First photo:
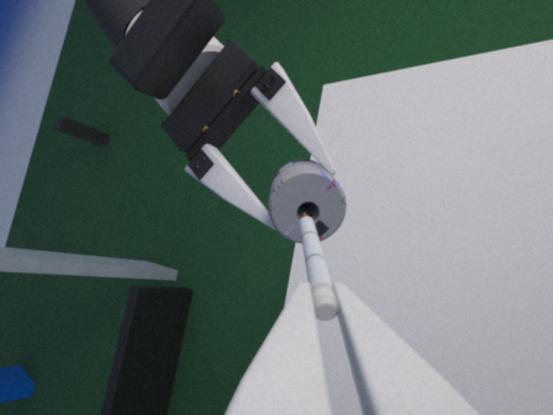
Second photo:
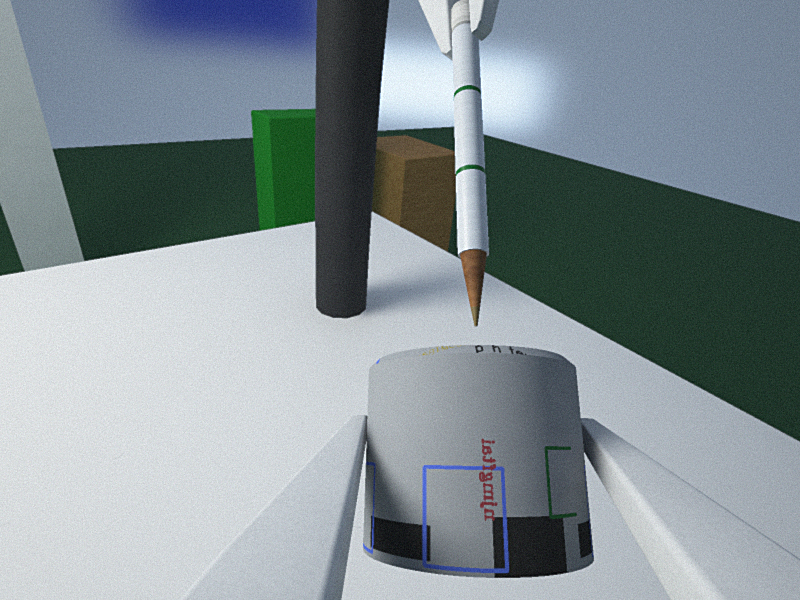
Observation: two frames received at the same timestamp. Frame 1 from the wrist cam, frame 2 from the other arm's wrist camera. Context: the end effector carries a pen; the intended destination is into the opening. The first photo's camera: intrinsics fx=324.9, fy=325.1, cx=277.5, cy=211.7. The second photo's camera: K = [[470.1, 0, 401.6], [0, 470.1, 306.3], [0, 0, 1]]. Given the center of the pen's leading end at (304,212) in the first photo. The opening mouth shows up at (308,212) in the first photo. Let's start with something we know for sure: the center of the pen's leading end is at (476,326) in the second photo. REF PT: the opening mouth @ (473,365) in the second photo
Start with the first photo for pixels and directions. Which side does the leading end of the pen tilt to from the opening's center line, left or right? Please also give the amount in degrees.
0 degrees
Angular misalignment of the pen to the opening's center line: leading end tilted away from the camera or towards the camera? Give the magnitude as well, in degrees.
1 degree away
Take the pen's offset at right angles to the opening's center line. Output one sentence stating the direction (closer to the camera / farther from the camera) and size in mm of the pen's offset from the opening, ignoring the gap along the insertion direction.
The pen is 3.4 mm closer to the camera.
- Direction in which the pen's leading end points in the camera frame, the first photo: [0.01, -0.30, 0.95]
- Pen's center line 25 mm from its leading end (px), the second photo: (472,232)
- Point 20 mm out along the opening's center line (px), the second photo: (471,289)
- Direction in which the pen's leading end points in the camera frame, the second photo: [-0.01, 0.96, -0.28]
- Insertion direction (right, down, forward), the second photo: [-0.01, 0.96, -0.29]
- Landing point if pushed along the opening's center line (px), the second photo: (477,362)
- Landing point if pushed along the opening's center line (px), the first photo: (303,208)
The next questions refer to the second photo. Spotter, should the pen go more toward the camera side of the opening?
No
